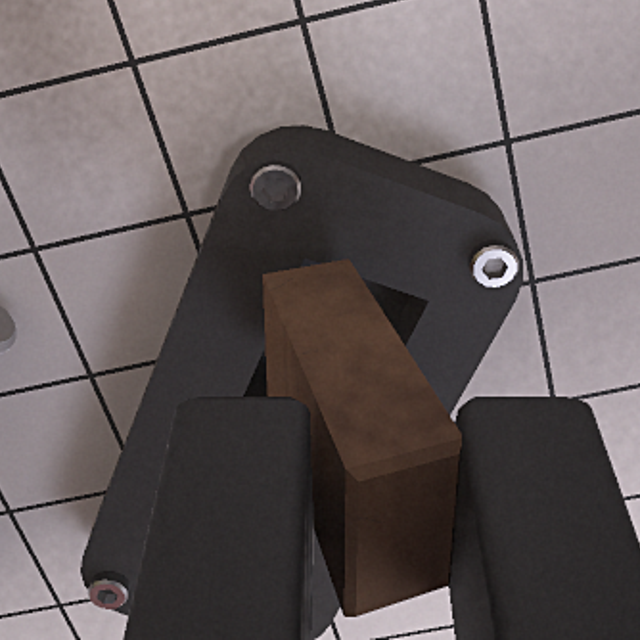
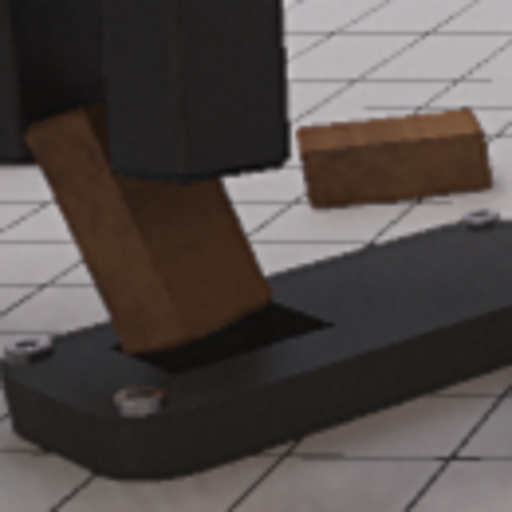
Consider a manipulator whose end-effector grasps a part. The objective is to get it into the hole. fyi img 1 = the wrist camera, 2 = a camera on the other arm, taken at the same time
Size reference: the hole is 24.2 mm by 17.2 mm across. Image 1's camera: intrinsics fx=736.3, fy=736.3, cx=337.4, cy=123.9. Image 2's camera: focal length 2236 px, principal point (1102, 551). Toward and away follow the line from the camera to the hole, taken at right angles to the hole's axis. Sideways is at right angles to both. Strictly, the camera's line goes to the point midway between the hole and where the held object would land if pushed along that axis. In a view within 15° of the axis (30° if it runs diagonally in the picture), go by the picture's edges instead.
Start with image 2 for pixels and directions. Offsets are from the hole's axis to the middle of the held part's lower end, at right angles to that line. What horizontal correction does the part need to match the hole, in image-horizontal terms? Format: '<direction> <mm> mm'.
right 2.3 mm

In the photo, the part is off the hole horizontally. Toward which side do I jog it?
The right side

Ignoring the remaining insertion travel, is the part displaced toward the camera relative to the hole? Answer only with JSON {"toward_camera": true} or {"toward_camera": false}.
{"toward_camera": true}

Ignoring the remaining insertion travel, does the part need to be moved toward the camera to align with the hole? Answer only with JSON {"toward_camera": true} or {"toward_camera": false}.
{"toward_camera": false}

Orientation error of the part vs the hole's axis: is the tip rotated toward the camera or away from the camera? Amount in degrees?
Toward, 13.0°

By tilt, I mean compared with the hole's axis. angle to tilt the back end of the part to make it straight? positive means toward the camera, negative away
+13.0°

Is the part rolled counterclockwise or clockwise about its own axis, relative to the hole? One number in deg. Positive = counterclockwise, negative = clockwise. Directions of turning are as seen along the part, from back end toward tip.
+22.1

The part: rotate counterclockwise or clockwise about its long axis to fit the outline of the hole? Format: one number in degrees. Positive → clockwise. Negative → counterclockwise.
+22.1

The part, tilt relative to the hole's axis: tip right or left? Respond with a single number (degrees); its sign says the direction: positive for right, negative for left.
+12.5

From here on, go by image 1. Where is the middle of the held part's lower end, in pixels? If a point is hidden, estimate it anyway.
(305, 324)

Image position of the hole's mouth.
(332, 353)

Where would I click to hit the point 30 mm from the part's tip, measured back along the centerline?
(400, 525)

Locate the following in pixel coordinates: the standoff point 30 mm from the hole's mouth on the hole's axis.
(333, 557)

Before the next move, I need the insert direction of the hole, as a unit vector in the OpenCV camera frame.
[-0.01, -0.35, 0.94]

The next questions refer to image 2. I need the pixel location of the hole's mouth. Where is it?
(223, 336)

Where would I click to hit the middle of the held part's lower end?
(204, 330)

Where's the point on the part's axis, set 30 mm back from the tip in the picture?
(105, 112)

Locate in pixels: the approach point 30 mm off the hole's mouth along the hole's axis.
(180, 119)

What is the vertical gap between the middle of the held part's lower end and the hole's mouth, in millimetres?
3.7 mm

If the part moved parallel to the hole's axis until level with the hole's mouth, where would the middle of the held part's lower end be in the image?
(209, 356)

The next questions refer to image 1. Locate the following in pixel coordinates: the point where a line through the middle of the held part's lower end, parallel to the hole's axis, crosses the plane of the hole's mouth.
(306, 306)

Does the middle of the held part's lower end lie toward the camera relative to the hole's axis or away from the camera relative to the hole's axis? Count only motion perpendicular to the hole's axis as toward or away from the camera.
Toward
